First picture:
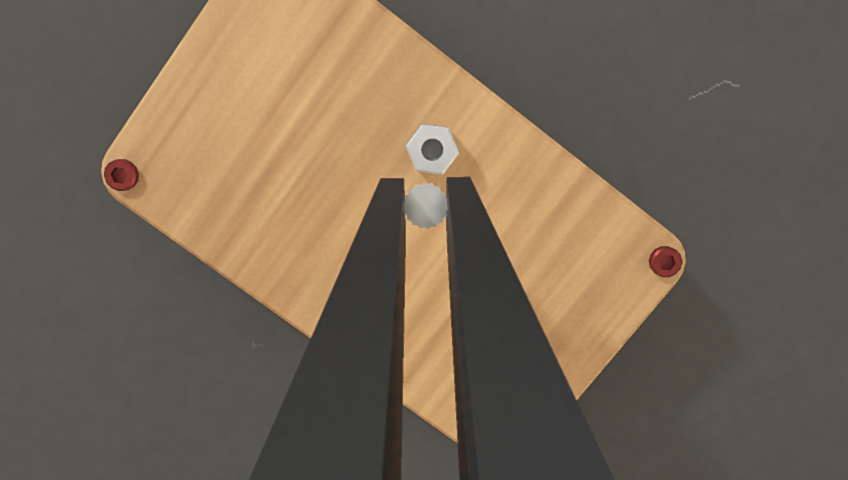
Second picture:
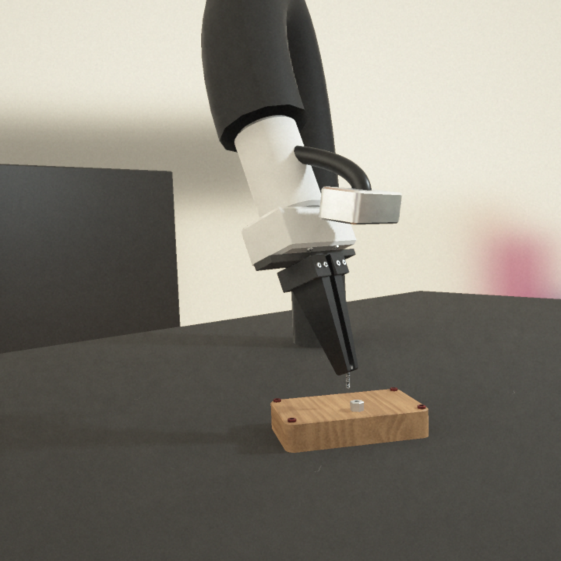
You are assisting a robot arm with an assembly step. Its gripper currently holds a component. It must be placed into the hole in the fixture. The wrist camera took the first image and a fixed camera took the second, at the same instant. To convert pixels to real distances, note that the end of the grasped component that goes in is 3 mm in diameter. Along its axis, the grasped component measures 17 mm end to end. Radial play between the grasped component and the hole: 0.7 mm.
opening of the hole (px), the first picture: [432, 149]
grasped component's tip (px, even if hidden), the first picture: [425, 199]
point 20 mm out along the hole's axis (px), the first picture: [433, 154]
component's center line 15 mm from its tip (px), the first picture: [425, 205]
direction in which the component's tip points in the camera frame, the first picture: [0.00, -0.12, 0.99]
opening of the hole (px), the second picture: [356, 401]
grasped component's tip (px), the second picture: [347, 387]
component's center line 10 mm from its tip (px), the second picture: [348, 375]
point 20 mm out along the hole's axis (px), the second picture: [356, 375]
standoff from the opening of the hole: 8.8 mm
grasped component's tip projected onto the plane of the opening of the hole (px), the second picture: [348, 399]
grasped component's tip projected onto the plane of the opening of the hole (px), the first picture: [425, 194]
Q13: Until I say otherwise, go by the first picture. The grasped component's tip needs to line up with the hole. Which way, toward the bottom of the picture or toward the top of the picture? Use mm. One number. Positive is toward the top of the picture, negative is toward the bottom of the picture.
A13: 8.7
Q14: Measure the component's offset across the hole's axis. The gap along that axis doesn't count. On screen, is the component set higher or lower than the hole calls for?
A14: lower
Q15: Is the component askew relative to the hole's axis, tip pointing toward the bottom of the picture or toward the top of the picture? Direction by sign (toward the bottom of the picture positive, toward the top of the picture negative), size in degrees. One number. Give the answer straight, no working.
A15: 3.0
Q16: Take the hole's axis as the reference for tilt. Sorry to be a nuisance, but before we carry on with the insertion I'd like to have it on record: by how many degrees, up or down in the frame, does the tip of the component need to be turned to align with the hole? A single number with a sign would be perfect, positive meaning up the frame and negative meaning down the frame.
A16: +3.0°
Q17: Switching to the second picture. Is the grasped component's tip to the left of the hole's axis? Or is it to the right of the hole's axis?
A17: left
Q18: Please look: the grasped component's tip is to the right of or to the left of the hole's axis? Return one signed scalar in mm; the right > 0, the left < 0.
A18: -6.4
